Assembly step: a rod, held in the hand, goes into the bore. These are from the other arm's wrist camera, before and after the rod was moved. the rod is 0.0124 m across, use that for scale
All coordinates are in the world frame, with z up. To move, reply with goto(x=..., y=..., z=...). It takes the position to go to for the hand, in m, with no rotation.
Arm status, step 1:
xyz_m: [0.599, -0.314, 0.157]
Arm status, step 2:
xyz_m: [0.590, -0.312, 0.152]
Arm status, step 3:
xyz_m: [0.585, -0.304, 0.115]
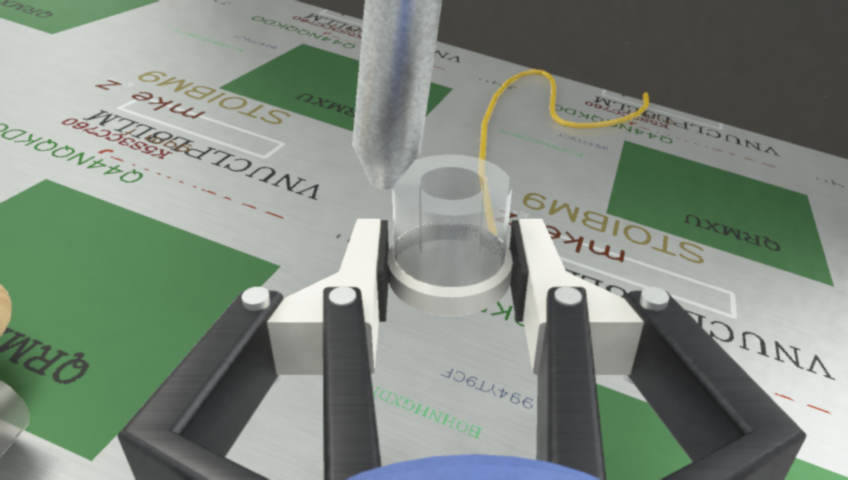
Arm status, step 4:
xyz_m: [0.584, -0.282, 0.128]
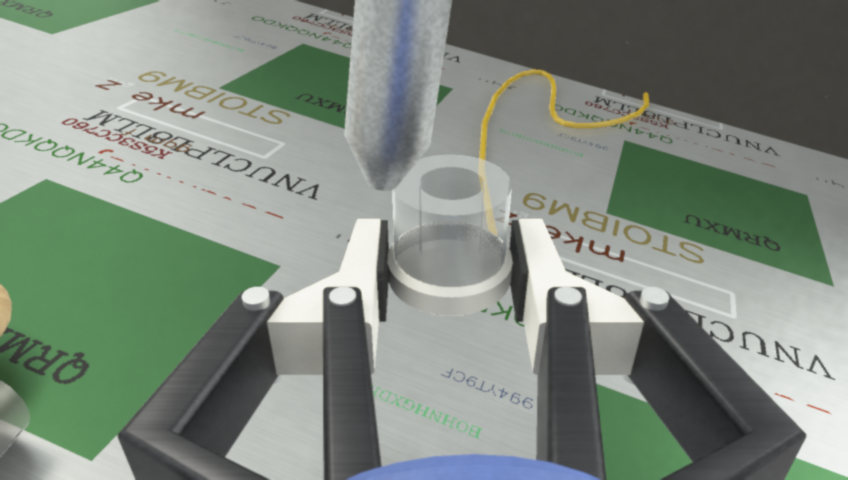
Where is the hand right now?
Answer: [0.584, -0.282, 0.128]
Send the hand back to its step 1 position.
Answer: goto(x=0.599, y=-0.314, z=0.157)
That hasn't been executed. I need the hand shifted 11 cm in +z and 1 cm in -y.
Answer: goto(x=0.584, y=-0.292, z=0.238)
